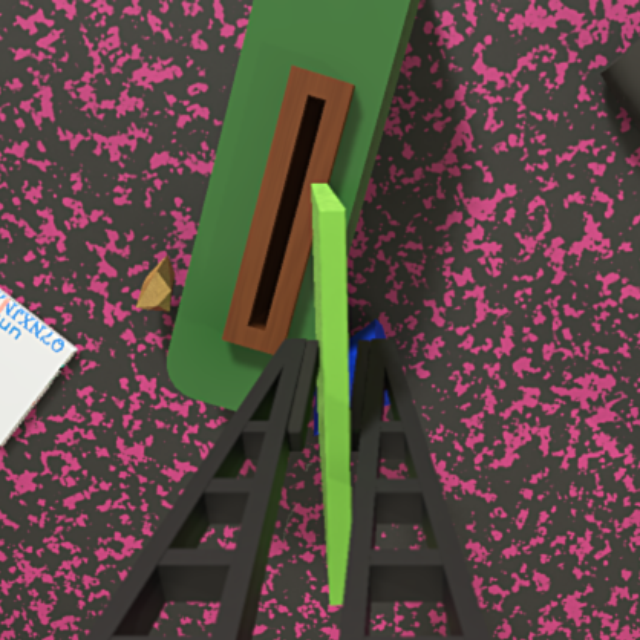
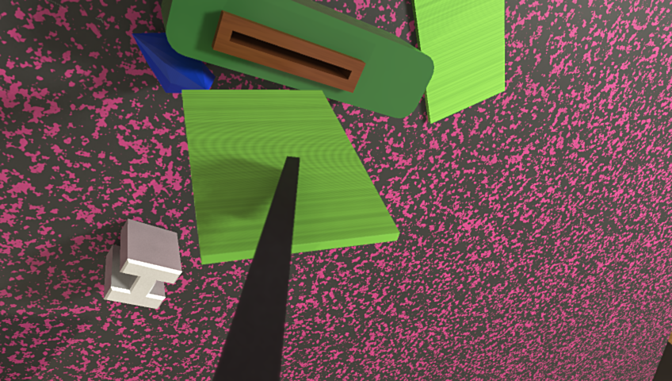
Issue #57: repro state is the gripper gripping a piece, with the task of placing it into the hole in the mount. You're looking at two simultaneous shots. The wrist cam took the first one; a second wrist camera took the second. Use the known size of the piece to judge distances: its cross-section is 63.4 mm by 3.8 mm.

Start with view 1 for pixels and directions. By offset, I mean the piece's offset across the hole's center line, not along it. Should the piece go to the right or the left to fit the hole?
It should go to the left.
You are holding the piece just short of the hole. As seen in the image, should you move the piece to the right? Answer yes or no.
No
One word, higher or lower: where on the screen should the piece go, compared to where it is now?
higher
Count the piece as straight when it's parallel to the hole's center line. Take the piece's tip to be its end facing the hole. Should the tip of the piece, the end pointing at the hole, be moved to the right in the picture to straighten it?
Yes
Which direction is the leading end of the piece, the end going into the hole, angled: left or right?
left
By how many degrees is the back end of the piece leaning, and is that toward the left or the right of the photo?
8°, toward the right.
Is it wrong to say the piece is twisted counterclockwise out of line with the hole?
No
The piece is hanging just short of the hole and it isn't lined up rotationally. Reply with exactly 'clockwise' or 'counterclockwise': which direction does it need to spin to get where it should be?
clockwise
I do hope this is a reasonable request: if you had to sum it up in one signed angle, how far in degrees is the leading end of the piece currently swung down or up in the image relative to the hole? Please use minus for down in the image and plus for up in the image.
+2°
